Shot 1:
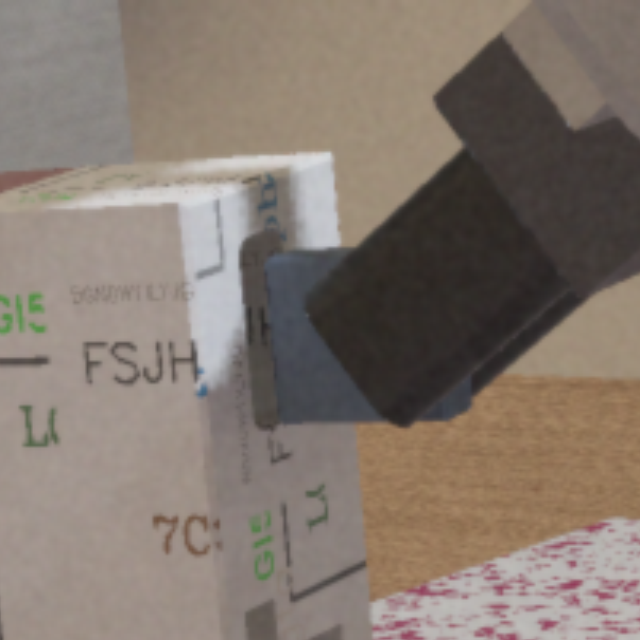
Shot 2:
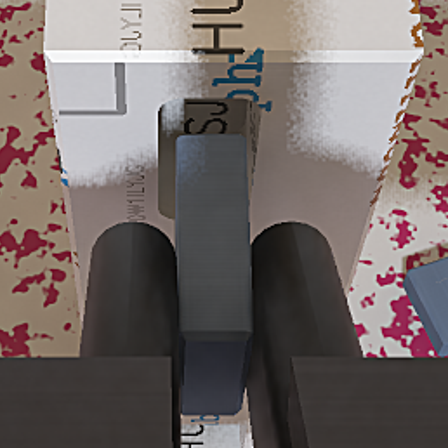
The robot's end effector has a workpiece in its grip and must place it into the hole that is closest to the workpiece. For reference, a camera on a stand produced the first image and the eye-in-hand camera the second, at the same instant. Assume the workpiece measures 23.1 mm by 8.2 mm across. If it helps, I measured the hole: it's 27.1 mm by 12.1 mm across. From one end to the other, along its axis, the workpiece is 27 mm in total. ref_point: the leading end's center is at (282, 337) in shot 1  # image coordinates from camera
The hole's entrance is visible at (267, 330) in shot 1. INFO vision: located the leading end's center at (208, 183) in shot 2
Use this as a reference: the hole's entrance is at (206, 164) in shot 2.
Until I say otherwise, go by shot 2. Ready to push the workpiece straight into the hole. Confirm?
Yes. It's lined up and straight, so slide it straight in.
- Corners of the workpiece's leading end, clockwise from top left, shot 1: (264, 264), (287, 255), (301, 408), (278, 418)
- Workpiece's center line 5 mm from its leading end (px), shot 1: (314, 336)
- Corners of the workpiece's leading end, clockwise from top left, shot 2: (183, 133), (239, 133), (229, 227), (180, 227)
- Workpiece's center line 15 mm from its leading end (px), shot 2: (210, 289)
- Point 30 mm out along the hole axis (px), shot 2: (211, 384)
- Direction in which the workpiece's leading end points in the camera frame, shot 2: [0.00, -0.90, 0.44]
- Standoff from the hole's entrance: 2.2 mm
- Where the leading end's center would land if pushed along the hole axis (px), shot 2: (207, 168)
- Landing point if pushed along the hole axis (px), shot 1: (269, 337)
